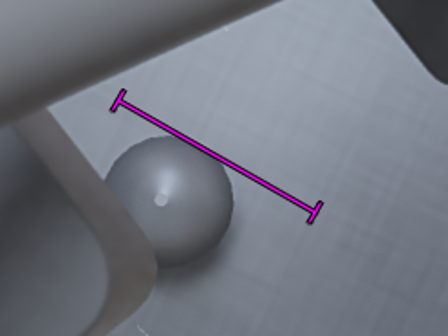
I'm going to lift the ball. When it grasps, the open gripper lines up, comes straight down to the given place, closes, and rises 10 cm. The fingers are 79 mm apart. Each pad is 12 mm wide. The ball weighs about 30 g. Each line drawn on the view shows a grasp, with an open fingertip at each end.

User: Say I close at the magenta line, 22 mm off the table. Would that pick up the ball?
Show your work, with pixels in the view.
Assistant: Open fingertips: (118, 100) and (315, 212)
Way in: clear.
The fingers overlap it by 16 mm from their tips.
They only catch its edge, so the first finger pushes it aside.
Answer: No.
